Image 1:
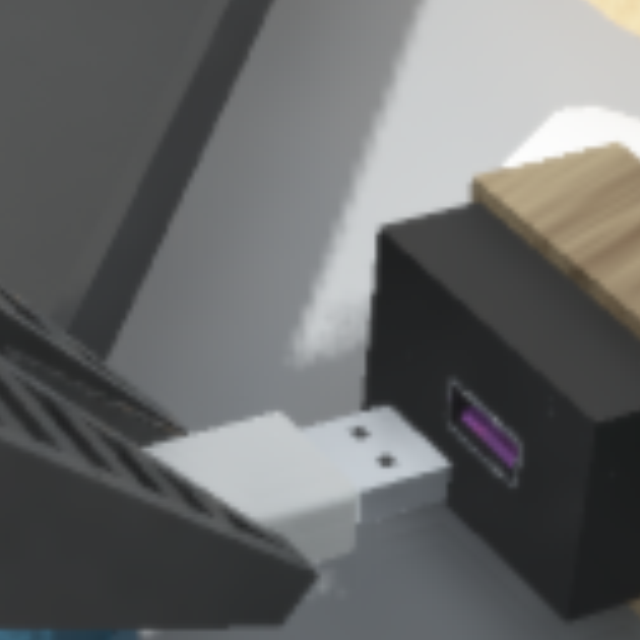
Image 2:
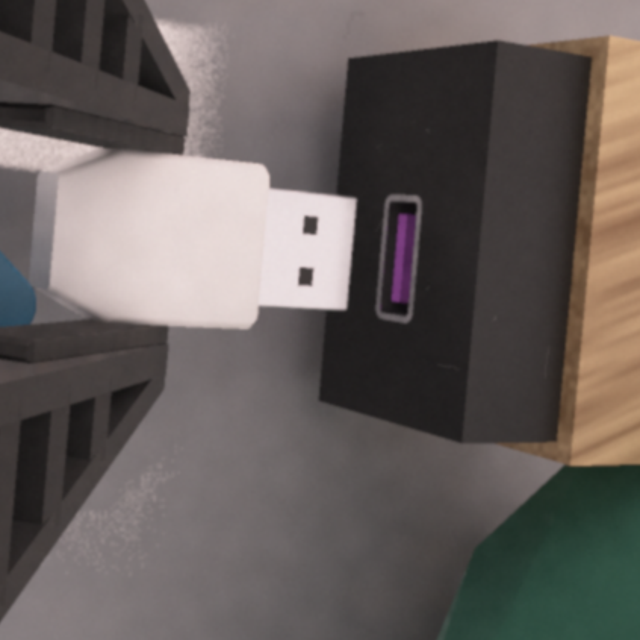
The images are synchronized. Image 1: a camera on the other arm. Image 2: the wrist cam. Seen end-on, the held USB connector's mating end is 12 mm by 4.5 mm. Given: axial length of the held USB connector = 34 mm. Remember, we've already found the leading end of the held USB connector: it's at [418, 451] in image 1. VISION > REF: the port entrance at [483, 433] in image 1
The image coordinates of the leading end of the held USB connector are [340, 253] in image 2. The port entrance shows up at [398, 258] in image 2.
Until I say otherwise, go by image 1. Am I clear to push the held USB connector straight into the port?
Yes. It's lined up and straight, so push it straight in.
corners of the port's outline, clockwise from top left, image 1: [452, 382], [518, 444], [513, 484], [448, 421]
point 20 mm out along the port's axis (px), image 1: [317, 481]
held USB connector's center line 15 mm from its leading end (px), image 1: [291, 487]
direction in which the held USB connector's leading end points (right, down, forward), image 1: [0.84, -0.26, 0.48]
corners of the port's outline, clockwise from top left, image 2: [389, 200], [418, 201], [408, 317], [379, 312]
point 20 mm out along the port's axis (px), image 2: [242, 247]
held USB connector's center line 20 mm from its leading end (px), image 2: [175, 240]
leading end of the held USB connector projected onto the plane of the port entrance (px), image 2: [398, 257]
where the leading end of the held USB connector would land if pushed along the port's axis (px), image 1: [482, 433]
